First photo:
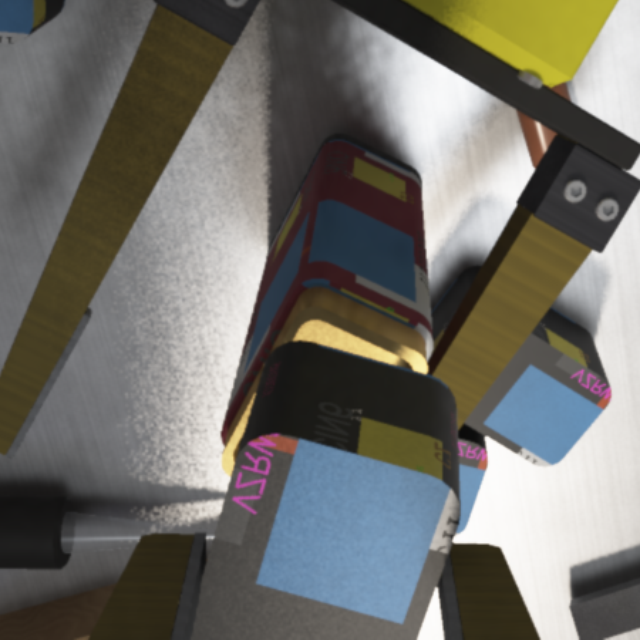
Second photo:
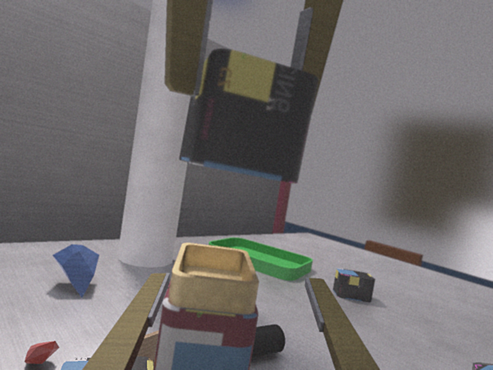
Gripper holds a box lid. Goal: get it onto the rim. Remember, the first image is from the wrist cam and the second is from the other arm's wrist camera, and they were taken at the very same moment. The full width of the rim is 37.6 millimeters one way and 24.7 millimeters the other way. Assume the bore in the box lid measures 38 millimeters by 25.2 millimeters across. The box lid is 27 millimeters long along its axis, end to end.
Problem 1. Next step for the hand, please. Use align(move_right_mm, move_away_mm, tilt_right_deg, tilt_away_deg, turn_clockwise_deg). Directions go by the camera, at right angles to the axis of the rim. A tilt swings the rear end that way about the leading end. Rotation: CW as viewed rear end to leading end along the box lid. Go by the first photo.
align(-2.7, 7.0, 2, 1, 11)
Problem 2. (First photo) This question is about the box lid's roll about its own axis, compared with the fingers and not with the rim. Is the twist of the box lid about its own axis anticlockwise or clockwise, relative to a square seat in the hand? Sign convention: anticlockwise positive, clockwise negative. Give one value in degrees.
-13
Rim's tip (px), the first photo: (322, 416)
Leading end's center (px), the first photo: (332, 477)
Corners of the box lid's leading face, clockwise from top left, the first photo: (274, 330), (466, 384), (386, 614), (208, 564)
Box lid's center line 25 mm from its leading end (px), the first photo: (317, 580)
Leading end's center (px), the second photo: (231, 170)
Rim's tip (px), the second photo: (215, 260)
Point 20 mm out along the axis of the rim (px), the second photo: (225, 200)
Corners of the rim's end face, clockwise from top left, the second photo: (182, 241), (246, 250), (261, 285), (170, 274)
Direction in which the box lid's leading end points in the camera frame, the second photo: [-0.19, 0.98, 0.05]
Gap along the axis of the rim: 30 mm
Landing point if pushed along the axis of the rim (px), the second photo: (216, 267)
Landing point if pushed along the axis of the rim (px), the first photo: (340, 382)
